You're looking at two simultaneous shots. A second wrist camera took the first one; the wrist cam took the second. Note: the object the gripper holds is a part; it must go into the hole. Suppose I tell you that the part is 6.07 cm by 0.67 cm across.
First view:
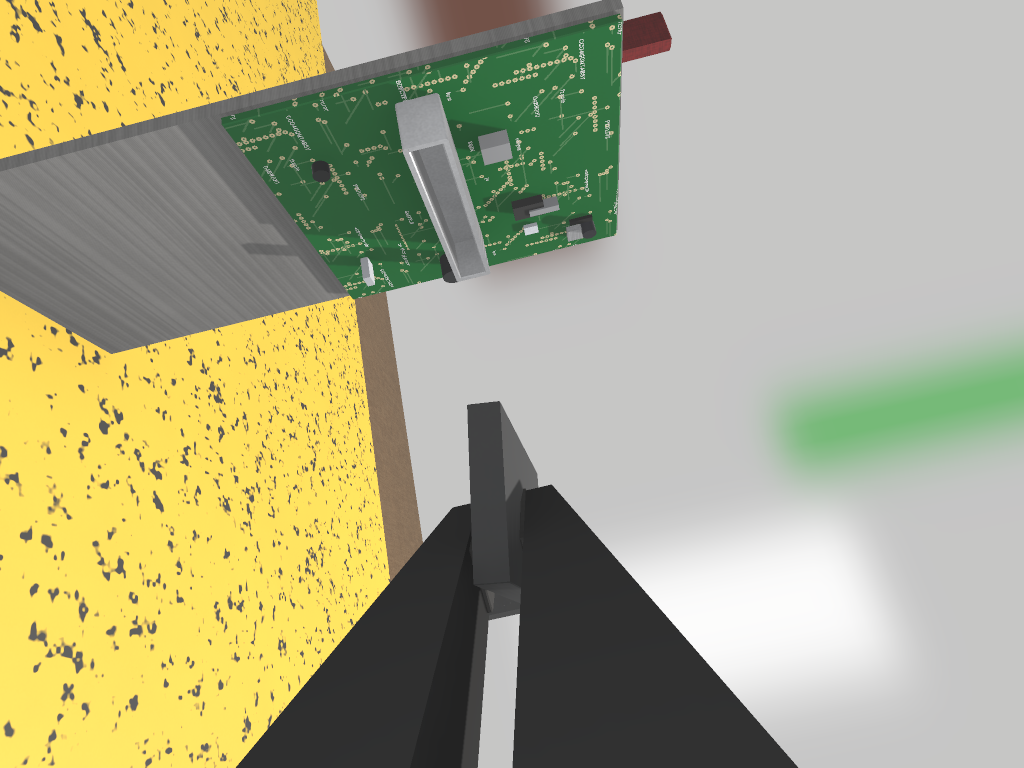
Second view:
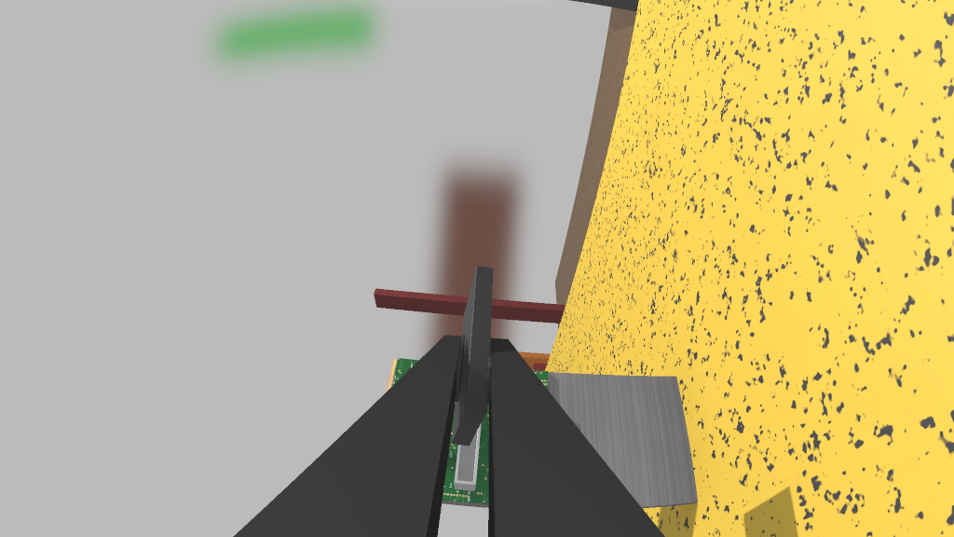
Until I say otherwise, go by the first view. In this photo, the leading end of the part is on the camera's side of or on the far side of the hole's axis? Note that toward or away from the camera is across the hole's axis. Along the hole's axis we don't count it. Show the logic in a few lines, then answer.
The first view: leading end at [508, 444], hole at [453, 221]
The second view: leading end at [465, 376], hole at [470, 429]
Let g be the gap along the axis, d the offset away from the first view's camera, and s the offset to the right in the first view
s ≈ 2.6 mm
In the first view it looks 53.8 mm out along the axis: 0.81 g + 0.59 d = 53.8
In the second view it looks 21.8 mm out along the axis: 0.38 g + 0.92 d + 0.11 s = 21.8
Solving: g = 70.6 mm, d = -5.8 mm
Final answer: Camera's side
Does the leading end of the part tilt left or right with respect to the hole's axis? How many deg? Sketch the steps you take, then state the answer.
Leading end at [508, 444]
30 mm back along its center line: [515, 572]
If it were straight, that would be at [533, 569]
The difference has a component of 18.2 px left
At about 4.44 px/mm, that's 18.2 / 4.44 = 4.1 mm
Its back end leans asin(4.1 / 30) = 8° that way, so its leading end points right
Final answer: 8° right
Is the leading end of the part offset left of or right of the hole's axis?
Right
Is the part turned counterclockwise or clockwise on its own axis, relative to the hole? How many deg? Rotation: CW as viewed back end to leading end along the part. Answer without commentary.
1° counterclockwise
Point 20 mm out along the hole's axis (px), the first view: [464, 280]
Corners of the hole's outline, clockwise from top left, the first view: [410, 152], [442, 144], [484, 272], [461, 278]
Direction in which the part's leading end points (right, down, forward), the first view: [-0.06, -0.93, 0.37]
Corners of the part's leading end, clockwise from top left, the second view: [463, 317], [477, 319], [469, 446], [451, 444]
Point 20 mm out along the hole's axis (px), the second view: [471, 414]
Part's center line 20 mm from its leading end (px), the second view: [473, 351]
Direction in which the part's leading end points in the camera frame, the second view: [-0.17, 0.67, 0.72]
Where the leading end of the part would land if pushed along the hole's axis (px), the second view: [463, 437]
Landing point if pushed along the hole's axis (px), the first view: [459, 207]
